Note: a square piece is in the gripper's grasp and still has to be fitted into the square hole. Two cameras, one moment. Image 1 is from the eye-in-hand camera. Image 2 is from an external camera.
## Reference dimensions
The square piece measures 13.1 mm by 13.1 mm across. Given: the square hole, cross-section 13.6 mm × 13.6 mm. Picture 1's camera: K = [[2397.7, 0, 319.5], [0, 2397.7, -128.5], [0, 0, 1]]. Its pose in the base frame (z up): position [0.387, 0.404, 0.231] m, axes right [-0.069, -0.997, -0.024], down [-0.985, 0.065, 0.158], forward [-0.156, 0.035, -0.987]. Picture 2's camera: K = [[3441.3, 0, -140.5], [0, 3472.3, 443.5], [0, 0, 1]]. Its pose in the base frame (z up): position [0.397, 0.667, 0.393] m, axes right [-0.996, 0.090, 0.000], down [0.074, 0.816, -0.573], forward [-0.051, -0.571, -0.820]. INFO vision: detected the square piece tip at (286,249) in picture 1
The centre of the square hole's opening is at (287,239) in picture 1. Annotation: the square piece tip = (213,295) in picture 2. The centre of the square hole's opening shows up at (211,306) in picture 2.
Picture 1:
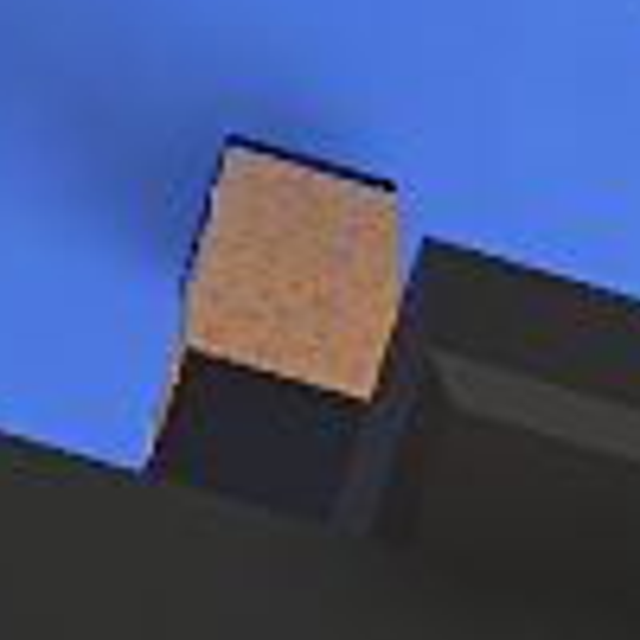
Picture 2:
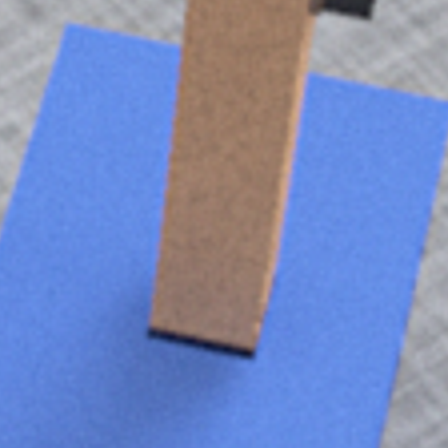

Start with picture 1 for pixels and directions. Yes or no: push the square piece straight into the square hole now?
Yes. It's lined up and straight, so guide it straight in.
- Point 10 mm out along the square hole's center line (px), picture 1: (282,281)
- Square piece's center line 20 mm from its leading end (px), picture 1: (275,341)
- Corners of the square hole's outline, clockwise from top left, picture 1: (227,132), (397,182), (346,345), (178,295)
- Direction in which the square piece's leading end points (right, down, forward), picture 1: [0.02, -0.16, 0.99]
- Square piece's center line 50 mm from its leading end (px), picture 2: (250,20)
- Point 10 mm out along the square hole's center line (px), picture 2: (217,255)
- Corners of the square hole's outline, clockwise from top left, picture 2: (169,252), (275,275), (253,361), (145,337)
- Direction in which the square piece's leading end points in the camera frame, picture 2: [0.00, 0.57, 0.82]
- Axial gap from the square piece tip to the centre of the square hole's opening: 0.2 cm
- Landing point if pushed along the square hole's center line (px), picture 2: (211,306)
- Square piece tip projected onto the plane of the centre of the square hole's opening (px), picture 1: (287,240)
